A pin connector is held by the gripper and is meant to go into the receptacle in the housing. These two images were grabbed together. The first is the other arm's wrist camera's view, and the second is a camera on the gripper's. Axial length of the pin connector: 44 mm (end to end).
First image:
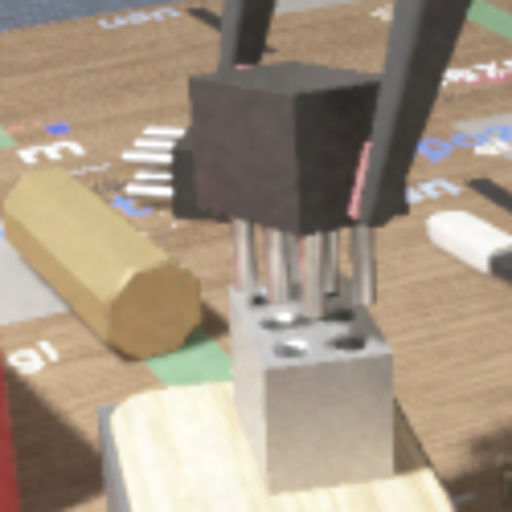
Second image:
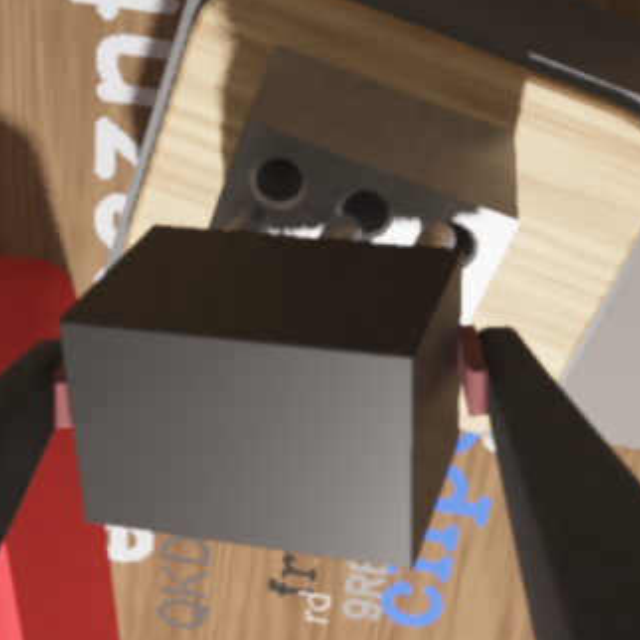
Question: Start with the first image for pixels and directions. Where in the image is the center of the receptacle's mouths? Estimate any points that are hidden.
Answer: (307, 318)

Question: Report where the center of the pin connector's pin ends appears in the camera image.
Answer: (305, 296)

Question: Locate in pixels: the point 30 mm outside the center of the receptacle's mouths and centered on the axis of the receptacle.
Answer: (303, 179)

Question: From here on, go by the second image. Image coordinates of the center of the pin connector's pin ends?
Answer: (344, 273)

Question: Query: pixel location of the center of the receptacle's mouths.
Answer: (348, 252)

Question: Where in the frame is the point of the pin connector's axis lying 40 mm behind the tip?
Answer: (249, 426)

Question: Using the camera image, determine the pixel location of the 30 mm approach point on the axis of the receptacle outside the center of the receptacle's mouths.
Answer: (325, 374)

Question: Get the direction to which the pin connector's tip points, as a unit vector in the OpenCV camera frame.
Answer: [0.28, -0.46, 0.84]

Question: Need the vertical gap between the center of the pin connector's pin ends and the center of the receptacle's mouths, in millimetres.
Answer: 5 mm

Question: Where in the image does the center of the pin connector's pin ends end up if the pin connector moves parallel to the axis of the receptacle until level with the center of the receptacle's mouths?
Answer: (348, 255)

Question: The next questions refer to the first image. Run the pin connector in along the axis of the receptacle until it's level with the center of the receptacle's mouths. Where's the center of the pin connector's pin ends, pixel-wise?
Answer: (305, 319)

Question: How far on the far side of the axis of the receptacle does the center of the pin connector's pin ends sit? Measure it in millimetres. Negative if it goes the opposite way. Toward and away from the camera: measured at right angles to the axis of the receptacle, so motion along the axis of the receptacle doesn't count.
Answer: 0

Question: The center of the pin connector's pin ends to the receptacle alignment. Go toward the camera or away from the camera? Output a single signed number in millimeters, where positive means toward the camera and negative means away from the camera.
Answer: 0

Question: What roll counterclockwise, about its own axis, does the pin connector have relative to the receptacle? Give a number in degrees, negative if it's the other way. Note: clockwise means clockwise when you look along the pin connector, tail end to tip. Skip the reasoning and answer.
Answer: 22

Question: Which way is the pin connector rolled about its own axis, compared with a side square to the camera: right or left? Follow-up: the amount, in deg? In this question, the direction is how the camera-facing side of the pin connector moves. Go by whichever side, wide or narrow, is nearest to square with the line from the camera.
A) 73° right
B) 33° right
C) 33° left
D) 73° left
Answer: B

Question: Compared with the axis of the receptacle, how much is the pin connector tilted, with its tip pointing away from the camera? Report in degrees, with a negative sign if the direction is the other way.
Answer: -10

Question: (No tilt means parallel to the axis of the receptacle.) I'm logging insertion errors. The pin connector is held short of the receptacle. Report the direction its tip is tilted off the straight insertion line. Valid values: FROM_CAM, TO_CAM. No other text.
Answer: TO_CAM

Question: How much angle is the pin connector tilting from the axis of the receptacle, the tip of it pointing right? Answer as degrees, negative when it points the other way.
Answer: 1

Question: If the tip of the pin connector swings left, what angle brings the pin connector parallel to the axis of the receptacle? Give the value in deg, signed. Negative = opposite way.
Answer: 1
